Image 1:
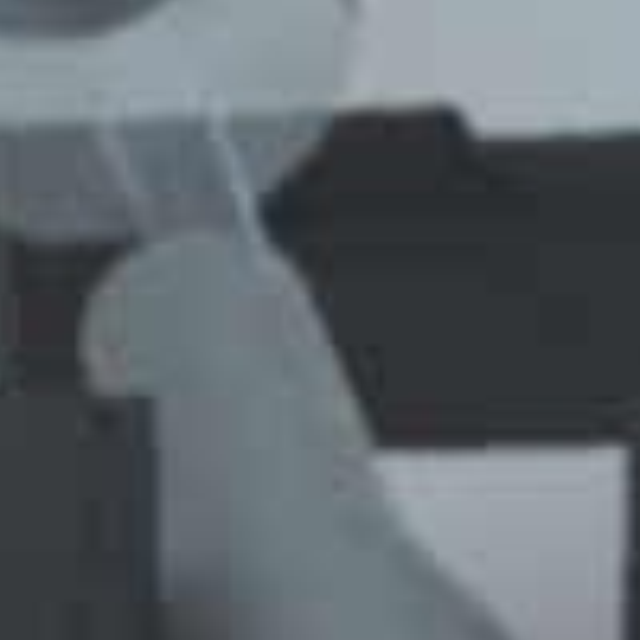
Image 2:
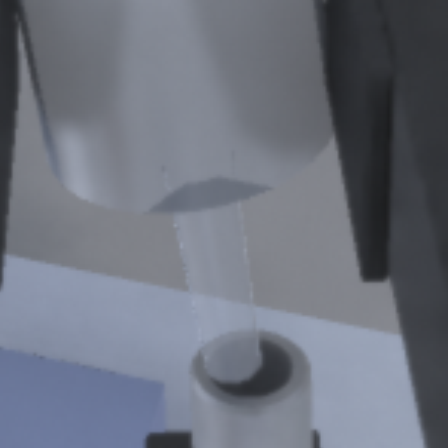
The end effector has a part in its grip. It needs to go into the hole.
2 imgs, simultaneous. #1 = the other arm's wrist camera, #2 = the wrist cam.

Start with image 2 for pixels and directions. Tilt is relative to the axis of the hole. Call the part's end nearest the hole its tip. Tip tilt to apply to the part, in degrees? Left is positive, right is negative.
+6.7°
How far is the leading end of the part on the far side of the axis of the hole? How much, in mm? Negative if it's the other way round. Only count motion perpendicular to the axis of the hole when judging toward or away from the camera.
-1.4
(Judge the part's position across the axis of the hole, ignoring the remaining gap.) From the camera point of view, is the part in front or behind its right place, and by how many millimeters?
In front, 1.4 mm
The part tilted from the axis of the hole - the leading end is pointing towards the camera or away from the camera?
towards
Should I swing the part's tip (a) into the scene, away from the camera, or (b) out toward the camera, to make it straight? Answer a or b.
a
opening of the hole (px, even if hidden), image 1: (196, 330)
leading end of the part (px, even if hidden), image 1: (224, 283)
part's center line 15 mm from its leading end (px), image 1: (153, 105)
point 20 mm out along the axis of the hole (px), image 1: (128, 138)
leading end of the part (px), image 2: (233, 363)
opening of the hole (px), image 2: (250, 367)
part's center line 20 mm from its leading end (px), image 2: (193, 133)
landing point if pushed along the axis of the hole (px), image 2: (234, 380)
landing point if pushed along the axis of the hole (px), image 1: (230, 299)
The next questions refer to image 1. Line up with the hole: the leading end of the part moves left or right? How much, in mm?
1.7 mm left
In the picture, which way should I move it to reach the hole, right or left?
left
